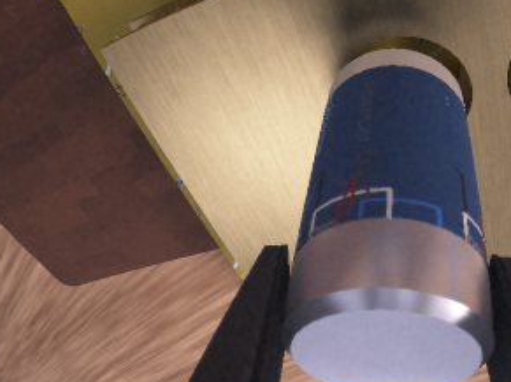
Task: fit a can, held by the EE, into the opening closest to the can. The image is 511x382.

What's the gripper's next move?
Swing the can's back end 3.8° right and 3.3° closer to the camera, pivoting on its leading end. Shift the can 2 mm right. Then slide it straight in.

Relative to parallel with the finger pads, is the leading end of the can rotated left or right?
Right

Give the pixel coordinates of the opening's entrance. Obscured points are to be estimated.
x=404, y=98

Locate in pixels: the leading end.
x=395, y=103

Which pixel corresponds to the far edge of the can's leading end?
x=401, y=148

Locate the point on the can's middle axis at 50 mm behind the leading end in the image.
x=391, y=256

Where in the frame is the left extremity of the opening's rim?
x=337, y=106

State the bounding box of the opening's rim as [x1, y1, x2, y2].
[336, 36, 472, 152]

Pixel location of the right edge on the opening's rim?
x=472, y=93

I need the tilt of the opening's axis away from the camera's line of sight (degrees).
28.4°

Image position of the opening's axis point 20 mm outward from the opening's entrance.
x=410, y=139

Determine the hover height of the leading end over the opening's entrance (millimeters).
3 mm

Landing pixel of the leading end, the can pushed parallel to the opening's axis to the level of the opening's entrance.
x=395, y=97

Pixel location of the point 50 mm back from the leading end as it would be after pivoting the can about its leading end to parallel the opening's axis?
x=408, y=244

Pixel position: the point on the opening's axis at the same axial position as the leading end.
x=405, y=104

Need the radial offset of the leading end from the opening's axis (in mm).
3 mm
